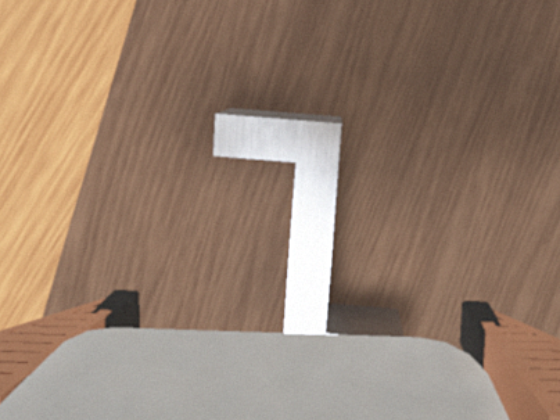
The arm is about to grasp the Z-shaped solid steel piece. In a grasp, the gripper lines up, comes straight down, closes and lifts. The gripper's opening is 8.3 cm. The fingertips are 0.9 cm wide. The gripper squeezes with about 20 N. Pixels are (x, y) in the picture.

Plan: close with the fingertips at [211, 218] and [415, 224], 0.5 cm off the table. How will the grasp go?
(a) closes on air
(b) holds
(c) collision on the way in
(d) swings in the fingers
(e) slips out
b
